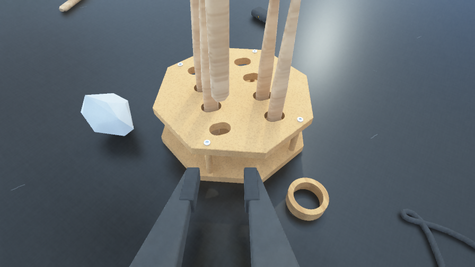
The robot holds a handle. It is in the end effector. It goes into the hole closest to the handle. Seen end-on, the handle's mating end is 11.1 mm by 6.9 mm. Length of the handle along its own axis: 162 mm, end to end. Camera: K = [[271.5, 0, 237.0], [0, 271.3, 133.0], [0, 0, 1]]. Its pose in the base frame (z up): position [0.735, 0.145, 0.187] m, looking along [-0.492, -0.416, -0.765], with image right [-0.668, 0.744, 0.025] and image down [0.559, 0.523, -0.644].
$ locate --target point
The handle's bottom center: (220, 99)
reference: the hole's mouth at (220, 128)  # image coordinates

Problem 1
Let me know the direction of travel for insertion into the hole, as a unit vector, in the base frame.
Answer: [0.00, 0.00, -1.00]
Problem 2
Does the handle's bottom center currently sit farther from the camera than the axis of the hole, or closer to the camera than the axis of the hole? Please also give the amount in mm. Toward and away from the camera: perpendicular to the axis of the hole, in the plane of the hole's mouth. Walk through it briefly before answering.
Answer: Bottom at (220, 99), hole at (220, 128)
Gap along the axis ≈ 29.5 mm
Pushed straight in, it lands at (221, 130)
Its miss has a component of 1.6 px closer to the camera
Scale that way ≈ 1.07 px/mm
Offset = 1.6 / 1.07 = 1.5 mm
Answer: Closer, 1.5 mm
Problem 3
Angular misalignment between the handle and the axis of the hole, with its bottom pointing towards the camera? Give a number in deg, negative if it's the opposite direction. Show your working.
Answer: If it were straight, the handle would be seen about 47° from end-on
It's seen about 47° from end-on
Its top leans 47 - 47 = 0°
Answer: 0
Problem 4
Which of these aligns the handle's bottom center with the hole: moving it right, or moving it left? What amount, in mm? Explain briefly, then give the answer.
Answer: Bottom at (220, 99), hole at (220, 128)
Gap along the axis ≈ 29.5 mm
Pushed straight in, it lands at (221, 130)
Its miss has a component of 1.4 px right
Scale that way ≈ 1.42 px/mm
Offset = 1.4 / 1.42 = 1.0 mm
Answer: Left, 1.0 mm
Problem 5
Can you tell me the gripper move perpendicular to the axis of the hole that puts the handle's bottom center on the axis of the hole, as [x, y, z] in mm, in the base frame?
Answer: [-0.4, -1.8, 0.0]
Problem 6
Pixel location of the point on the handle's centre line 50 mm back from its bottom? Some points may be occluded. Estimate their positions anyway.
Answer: (217, 22)
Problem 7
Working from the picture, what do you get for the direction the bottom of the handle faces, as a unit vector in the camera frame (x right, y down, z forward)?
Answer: [-0.02, 0.64, 0.77]
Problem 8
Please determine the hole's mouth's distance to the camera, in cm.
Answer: 19.3 cm
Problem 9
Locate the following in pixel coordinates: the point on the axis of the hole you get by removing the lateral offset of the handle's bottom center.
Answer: (218, 97)
